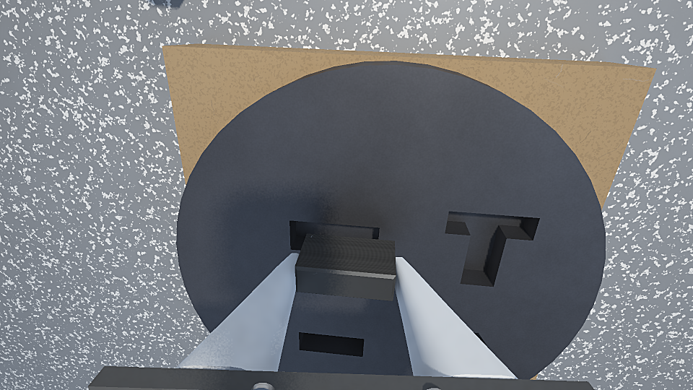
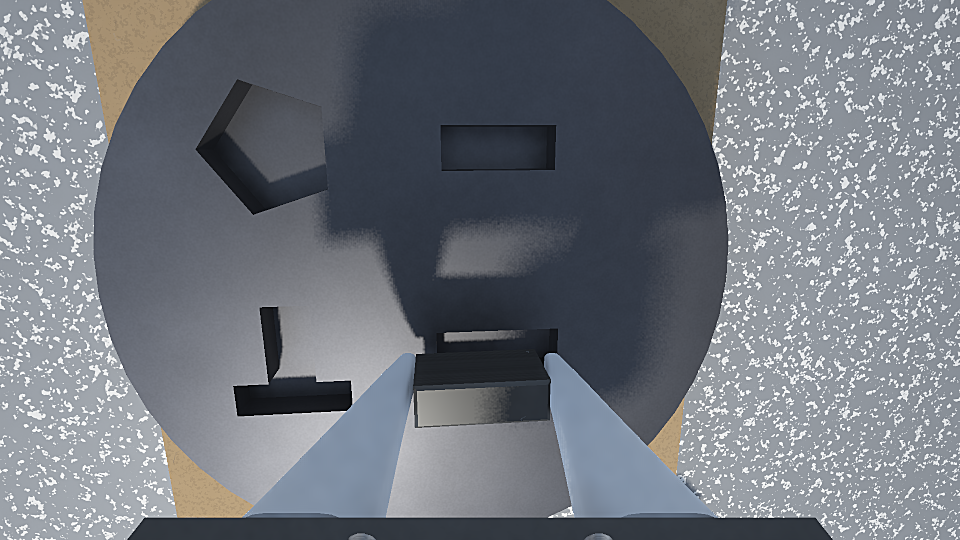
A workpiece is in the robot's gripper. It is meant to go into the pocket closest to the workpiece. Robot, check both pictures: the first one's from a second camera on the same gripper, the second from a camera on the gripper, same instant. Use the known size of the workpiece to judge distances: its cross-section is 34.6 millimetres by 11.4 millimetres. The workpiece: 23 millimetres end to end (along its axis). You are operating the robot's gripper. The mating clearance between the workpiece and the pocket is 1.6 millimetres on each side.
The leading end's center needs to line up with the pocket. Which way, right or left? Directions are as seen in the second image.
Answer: Right
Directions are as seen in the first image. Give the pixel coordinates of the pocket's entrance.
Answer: (333, 239)
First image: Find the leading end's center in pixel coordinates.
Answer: (350, 247)
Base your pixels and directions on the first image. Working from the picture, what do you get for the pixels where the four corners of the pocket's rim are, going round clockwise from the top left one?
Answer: (289, 220), (379, 227), (377, 257), (290, 249)
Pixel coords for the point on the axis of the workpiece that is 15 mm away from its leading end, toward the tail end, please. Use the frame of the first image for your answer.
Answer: (346, 271)
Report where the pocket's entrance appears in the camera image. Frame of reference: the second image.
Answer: (497, 352)
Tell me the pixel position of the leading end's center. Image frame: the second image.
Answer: (475, 368)
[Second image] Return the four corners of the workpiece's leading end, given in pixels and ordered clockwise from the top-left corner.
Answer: (419, 355), (530, 350), (530, 380), (420, 386)
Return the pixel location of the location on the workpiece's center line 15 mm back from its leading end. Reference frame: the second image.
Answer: (480, 391)
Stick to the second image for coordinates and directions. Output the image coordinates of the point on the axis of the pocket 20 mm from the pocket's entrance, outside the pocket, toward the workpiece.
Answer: (507, 382)
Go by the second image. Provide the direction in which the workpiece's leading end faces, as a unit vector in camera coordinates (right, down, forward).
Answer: [-0.09, -0.22, 0.97]
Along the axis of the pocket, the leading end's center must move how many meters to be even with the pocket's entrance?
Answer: 0.0076 m
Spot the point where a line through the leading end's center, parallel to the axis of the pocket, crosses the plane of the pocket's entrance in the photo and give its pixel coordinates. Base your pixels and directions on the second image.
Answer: (473, 357)
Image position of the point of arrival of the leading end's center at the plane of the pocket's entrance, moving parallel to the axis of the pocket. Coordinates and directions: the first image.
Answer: (351, 237)
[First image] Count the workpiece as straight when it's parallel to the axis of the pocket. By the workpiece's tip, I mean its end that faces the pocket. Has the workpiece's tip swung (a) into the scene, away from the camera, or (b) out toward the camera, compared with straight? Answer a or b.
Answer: b
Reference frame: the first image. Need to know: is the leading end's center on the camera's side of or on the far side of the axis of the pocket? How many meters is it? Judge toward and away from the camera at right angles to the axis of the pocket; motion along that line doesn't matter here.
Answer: 0.0024 m to the camera's side
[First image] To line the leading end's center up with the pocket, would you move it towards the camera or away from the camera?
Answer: Away
